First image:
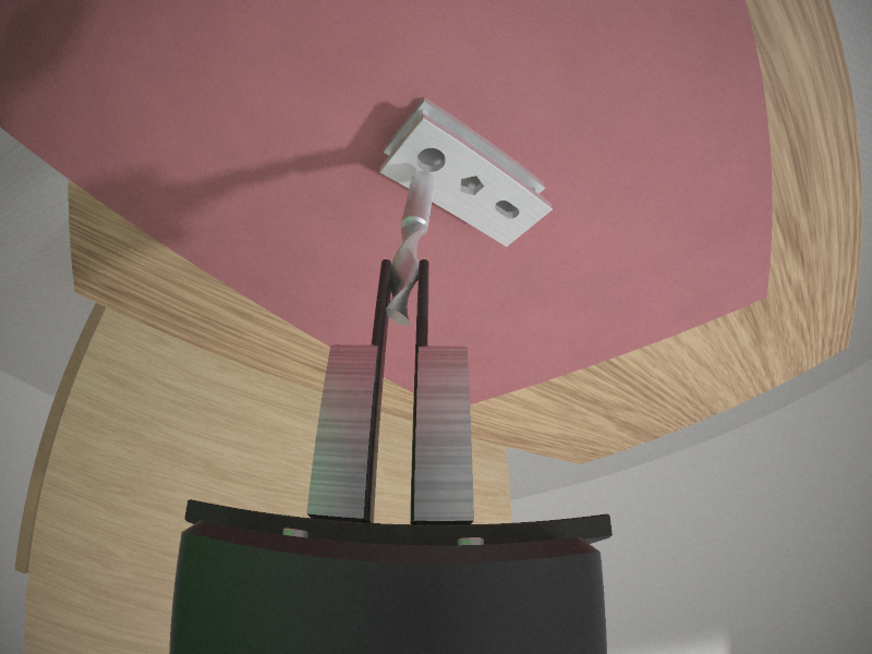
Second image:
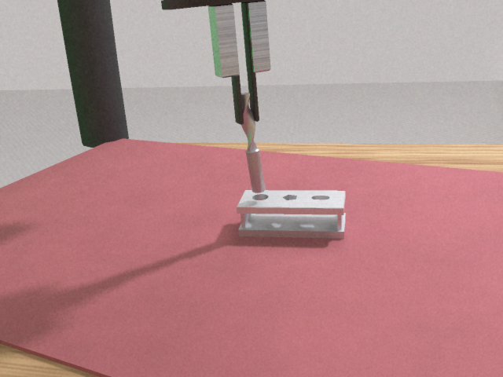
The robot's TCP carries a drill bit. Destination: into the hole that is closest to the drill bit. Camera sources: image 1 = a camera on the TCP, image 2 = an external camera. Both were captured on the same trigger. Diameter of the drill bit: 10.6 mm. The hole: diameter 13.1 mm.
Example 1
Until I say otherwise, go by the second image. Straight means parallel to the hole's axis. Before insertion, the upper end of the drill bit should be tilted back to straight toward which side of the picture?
Right
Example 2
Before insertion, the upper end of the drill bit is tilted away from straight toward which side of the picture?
Left
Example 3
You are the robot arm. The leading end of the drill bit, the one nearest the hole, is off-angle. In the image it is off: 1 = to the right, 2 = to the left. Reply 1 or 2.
1
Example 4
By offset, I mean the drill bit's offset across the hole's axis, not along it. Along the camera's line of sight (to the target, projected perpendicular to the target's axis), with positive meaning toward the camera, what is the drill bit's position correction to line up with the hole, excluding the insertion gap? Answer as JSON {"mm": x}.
{"mm": -6}
